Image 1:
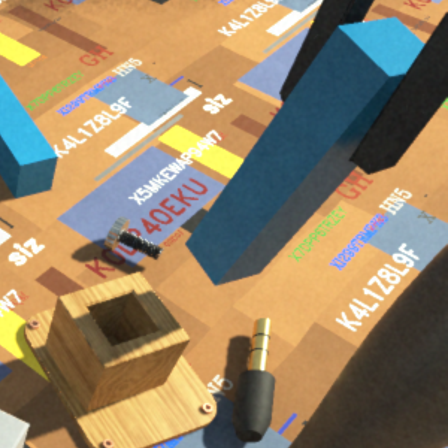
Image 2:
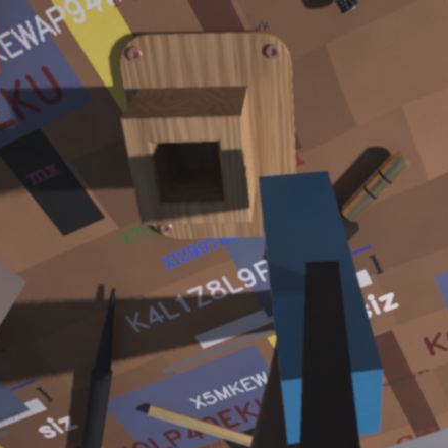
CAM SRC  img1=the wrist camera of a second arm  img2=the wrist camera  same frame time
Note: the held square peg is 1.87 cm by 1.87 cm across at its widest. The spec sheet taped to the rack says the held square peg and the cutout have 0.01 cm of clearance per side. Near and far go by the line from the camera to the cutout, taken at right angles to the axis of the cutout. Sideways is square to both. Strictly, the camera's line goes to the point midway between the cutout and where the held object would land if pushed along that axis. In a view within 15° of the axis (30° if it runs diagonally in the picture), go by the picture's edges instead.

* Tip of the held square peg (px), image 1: (222, 258)
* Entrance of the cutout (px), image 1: (123, 317)
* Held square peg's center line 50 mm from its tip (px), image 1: (324, 131)
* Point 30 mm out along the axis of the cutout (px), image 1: (148, 254)
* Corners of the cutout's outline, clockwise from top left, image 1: (86, 305), (132, 290), (160, 328), (113, 344)
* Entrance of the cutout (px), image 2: (189, 173)
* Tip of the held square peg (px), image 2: (295, 203)
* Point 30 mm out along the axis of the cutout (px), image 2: (173, 221)
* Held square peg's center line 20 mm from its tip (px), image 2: (303, 245)
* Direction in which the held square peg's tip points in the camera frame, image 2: [-0.15, -0.65, 0.75]
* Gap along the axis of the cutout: 18 mm
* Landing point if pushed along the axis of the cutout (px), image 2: (295, 176)
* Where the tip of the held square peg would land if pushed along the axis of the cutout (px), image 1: (201, 295)
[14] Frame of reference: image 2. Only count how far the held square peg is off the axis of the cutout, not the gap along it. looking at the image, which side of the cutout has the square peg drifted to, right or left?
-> right
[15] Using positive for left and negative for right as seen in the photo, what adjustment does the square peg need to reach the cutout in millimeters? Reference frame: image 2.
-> +31 mm
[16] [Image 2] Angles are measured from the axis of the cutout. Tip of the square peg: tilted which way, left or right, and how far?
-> 7° to the left
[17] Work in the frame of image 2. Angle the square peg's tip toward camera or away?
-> away
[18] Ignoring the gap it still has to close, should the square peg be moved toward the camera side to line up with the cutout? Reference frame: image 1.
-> Yes
